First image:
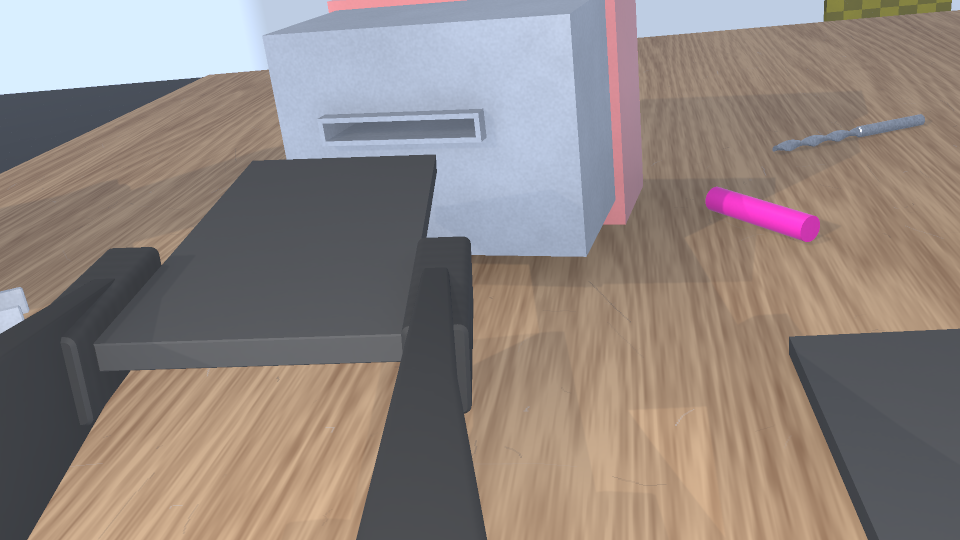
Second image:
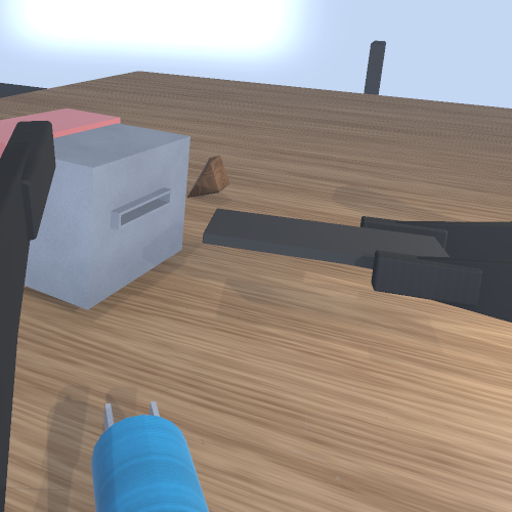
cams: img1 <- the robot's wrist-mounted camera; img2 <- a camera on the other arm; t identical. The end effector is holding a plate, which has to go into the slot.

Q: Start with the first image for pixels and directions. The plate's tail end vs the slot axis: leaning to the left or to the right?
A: Right
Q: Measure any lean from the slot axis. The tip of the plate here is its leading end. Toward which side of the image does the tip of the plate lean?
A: Left
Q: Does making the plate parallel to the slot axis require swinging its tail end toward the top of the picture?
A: No
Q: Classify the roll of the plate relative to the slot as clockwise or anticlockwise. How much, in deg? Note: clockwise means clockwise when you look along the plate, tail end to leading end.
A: Clockwise, 4 deg
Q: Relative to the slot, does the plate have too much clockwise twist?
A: Yes.
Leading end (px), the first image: [345, 166]
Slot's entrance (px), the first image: [397, 130]
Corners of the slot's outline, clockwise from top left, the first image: [322, 123], [473, 118], [475, 137], [325, 141]
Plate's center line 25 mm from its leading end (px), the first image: [326, 203]
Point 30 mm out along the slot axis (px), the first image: [343, 167]
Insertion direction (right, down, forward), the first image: [0.29, -0.40, 0.87]
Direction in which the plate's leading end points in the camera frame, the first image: [0.00, -0.38, 0.92]
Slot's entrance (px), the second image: [147, 208]
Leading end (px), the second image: [210, 224]
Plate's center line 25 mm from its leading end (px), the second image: [274, 233]
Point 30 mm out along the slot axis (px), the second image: [212, 225]
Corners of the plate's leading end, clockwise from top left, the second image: [216, 208], [215, 217], [202, 243], [203, 233]
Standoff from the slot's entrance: 29.1 mm
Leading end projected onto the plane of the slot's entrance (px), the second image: [147, 208]
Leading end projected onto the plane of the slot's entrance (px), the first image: [397, 129]
